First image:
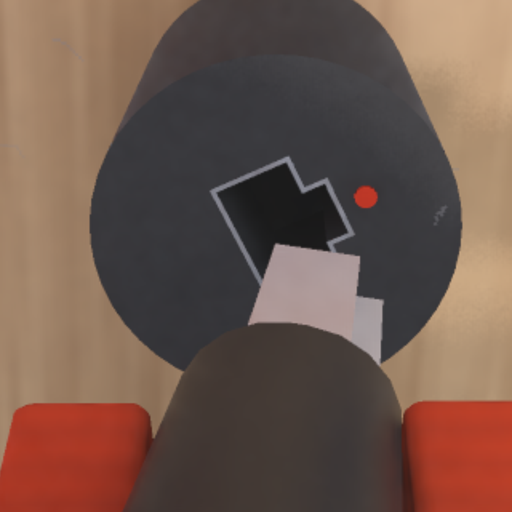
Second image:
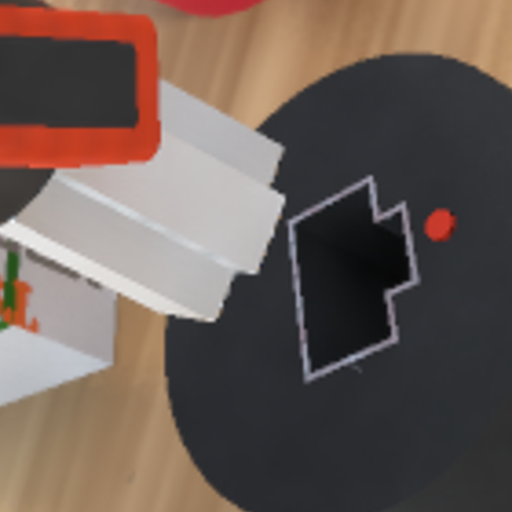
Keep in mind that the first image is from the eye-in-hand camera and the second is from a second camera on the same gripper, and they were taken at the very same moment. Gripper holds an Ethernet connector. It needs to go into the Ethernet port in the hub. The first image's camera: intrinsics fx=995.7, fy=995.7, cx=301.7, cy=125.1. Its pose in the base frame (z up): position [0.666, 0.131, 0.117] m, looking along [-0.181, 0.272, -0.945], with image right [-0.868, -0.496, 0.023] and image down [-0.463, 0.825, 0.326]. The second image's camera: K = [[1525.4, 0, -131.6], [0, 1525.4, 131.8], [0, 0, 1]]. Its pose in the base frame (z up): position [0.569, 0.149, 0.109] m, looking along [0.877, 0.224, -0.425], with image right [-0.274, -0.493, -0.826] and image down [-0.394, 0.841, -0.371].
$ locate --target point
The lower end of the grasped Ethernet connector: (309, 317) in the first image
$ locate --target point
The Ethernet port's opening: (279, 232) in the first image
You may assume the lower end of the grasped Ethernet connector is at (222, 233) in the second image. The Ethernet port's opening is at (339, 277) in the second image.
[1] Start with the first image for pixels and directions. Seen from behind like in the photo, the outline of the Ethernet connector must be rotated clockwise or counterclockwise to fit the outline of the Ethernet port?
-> counterclockwise
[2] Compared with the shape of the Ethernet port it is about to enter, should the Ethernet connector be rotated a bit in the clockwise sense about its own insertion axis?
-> No
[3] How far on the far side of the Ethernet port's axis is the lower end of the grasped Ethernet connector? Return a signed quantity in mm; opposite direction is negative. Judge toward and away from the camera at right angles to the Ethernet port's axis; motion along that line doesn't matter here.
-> 1.5
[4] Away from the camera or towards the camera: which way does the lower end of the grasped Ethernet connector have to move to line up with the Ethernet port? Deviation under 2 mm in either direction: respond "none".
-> none
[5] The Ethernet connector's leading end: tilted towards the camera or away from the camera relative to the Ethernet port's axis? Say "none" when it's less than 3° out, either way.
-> away
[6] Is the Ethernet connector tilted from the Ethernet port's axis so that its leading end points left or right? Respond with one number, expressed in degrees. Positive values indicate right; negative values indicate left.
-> 7
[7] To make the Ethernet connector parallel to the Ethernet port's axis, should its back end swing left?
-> no
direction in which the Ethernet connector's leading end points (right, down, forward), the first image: [0.10, -0.25, 0.96]
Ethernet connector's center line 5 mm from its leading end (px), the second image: (159, 199)
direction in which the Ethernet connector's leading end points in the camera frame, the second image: [0.85, 0.43, 0.30]
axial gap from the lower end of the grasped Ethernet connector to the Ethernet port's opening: 12.6 mm
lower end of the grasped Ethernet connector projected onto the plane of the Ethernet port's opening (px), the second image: (361, 298)
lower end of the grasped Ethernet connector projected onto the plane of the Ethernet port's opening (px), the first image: (304, 246)
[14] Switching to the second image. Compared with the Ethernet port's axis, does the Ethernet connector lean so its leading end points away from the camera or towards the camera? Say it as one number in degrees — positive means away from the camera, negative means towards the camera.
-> -8
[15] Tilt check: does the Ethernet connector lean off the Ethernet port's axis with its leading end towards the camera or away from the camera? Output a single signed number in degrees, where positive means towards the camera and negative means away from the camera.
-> 8
